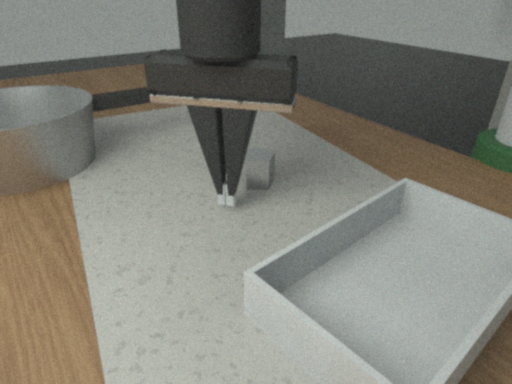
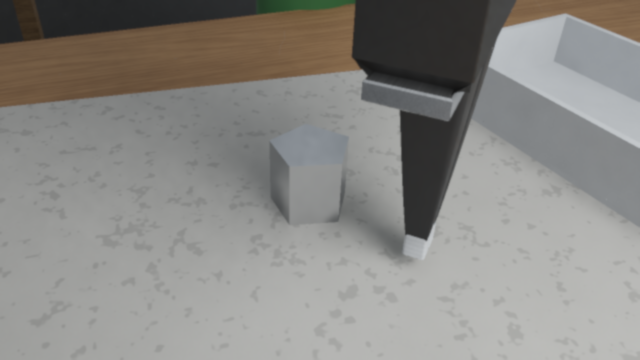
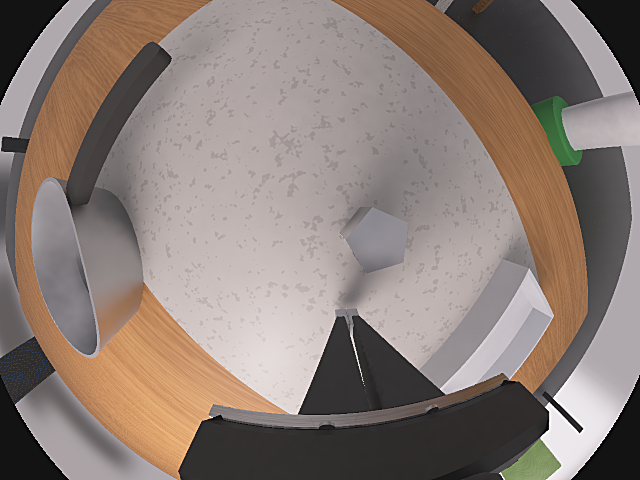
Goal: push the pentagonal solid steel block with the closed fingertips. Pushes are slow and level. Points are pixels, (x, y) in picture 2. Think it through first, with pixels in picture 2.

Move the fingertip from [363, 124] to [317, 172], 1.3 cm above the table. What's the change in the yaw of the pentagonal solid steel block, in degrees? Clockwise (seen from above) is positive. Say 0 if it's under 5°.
Center of mass: [310, 175]
The line of the push goes through the center of mass.
That leaves almost no lever to turn it.
Answer: 0
